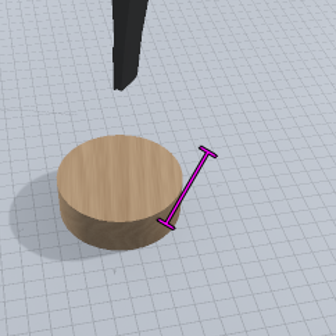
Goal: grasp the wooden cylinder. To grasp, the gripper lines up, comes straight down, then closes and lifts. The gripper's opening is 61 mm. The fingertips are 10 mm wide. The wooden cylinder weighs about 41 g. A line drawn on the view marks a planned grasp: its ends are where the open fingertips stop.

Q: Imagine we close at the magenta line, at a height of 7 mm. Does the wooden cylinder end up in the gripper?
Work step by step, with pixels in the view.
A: Open fingertips: (166, 224) and (208, 151)
Way in: a finger hits the wooden cylinder at (168, 206).
Answer: No.
